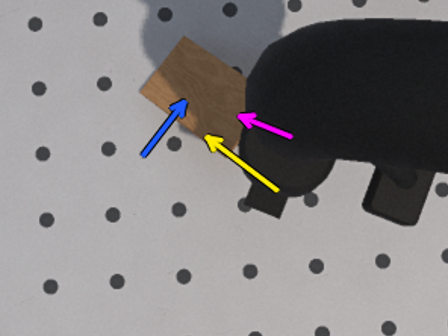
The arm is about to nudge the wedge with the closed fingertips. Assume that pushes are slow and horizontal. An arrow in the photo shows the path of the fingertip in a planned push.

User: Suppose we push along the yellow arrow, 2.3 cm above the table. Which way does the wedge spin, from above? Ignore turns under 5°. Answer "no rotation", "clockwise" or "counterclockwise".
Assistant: clockwise
